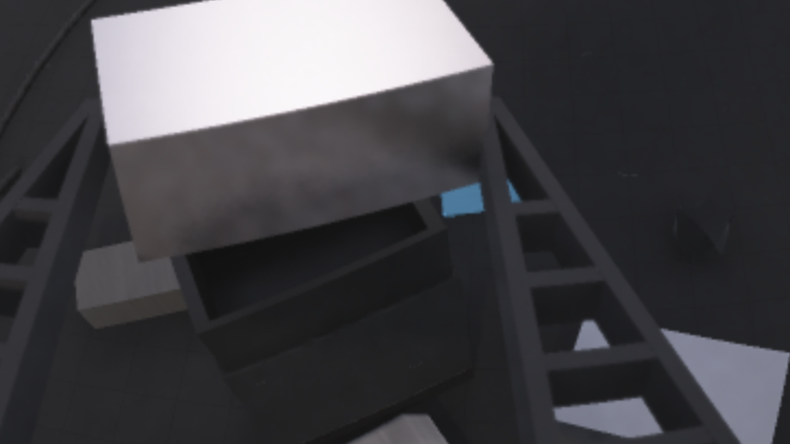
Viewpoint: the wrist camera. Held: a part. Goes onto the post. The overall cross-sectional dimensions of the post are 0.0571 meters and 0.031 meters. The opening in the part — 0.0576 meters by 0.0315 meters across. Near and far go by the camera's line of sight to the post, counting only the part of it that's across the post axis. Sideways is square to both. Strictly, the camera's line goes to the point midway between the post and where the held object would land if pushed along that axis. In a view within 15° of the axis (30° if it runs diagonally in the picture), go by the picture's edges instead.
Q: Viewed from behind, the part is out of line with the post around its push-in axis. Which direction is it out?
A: Clockwise
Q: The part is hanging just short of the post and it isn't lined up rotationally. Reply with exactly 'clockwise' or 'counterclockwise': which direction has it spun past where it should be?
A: clockwise
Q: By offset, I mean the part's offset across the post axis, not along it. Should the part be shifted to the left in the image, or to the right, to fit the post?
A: It should be shifted to the left.
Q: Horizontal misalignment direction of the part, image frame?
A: right
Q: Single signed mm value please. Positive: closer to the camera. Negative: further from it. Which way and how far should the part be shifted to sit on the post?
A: -9
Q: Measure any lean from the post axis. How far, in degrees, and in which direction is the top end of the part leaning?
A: 11° to the right
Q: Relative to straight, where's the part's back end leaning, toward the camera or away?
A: It's leaning away from the camera.
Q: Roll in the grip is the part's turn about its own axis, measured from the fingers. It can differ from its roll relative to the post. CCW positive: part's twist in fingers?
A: +18°
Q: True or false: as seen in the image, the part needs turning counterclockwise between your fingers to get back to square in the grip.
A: False
